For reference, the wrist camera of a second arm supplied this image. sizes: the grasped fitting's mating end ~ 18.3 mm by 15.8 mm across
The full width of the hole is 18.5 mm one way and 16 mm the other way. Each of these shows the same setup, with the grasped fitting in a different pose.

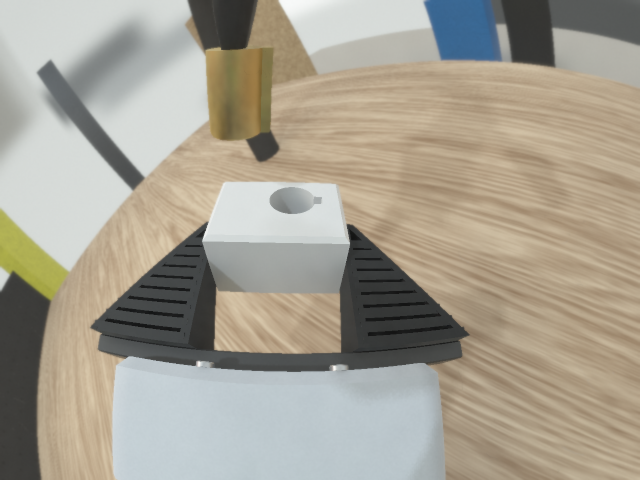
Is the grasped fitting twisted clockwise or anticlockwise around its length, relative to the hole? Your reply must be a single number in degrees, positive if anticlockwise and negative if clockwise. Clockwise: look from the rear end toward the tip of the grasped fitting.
5
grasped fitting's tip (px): [236, 131]

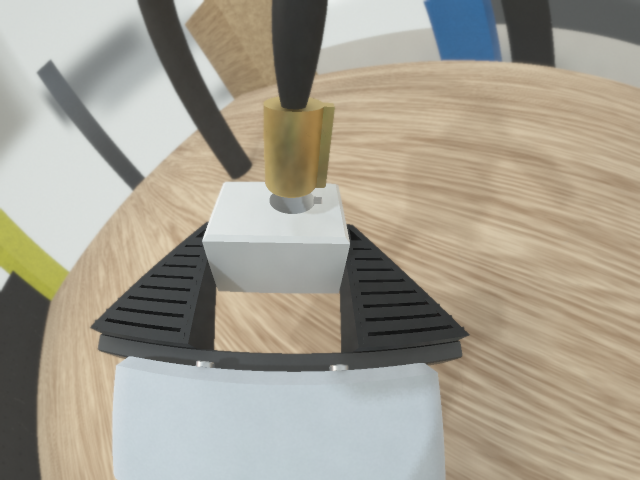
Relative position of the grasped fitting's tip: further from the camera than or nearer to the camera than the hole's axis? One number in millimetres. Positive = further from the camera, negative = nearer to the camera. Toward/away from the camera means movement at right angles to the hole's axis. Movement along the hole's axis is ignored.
-6.8
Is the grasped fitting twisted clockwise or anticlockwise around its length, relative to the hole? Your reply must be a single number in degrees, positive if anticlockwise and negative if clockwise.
0
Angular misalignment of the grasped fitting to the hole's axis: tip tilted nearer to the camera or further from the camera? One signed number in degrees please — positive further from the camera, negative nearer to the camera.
0
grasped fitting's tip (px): [291, 183]

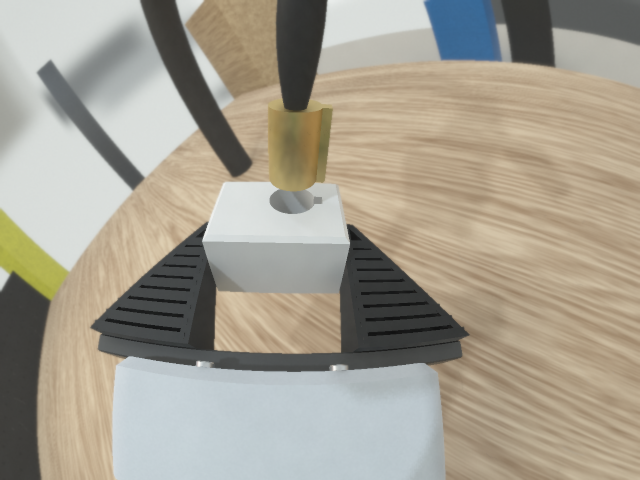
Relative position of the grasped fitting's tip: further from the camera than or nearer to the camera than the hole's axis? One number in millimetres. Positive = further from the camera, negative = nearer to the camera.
0.0
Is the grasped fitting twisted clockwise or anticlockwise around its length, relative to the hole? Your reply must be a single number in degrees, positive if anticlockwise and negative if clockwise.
0
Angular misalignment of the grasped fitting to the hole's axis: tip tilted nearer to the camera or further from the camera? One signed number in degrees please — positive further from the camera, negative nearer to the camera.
0
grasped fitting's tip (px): [292, 178]

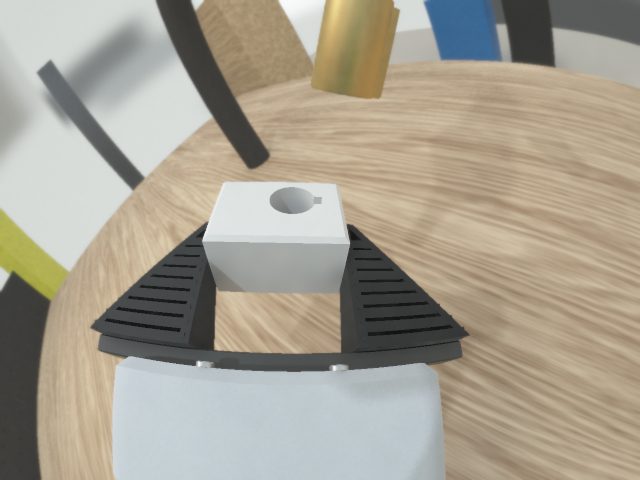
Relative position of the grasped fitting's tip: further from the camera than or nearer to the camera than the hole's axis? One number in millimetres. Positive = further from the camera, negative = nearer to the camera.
-9.0
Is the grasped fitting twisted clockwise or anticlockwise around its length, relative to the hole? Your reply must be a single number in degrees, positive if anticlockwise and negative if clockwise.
20
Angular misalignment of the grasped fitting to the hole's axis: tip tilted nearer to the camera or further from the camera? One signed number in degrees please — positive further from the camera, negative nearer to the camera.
-8
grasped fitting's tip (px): [342, 92]

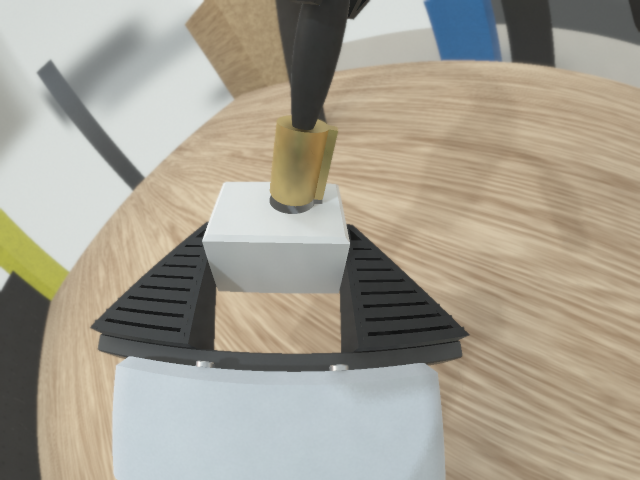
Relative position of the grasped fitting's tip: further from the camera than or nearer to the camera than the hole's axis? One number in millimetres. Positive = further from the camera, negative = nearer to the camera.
0.0
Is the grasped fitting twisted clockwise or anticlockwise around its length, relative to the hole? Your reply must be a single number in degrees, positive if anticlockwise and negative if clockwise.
-2
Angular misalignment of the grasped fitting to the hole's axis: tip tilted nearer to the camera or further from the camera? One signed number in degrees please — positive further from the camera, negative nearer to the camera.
-2
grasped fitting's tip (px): [292, 193]

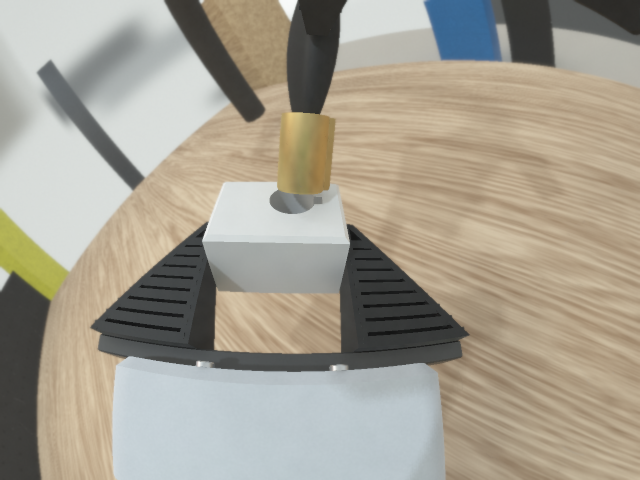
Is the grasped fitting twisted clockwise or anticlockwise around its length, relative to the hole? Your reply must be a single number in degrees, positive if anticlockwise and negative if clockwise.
25
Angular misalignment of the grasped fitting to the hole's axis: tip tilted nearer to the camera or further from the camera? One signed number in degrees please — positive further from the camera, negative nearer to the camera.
-23
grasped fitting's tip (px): [300, 189]

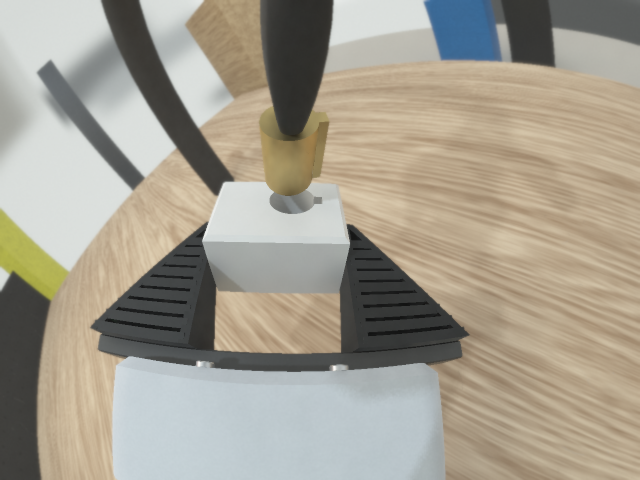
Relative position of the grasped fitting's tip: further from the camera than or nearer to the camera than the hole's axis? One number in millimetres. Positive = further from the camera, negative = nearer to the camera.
1.5
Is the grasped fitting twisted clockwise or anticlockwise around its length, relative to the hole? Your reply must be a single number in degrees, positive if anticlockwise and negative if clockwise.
13
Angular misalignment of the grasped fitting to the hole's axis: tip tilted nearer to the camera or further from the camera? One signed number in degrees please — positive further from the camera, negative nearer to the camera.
22
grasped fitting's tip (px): [288, 177]

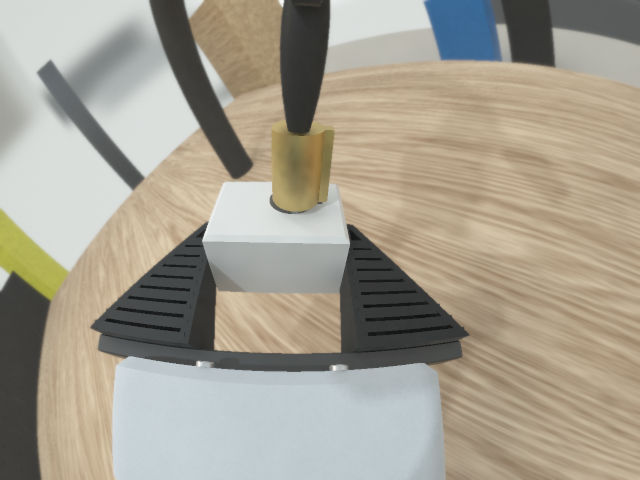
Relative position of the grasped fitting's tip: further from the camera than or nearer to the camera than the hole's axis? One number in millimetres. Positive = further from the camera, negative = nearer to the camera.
-2.2
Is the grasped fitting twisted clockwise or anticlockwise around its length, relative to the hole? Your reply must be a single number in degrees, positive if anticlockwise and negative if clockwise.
2
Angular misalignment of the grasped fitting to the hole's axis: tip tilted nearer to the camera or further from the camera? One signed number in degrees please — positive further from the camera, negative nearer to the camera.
-3
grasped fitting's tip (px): [295, 198]
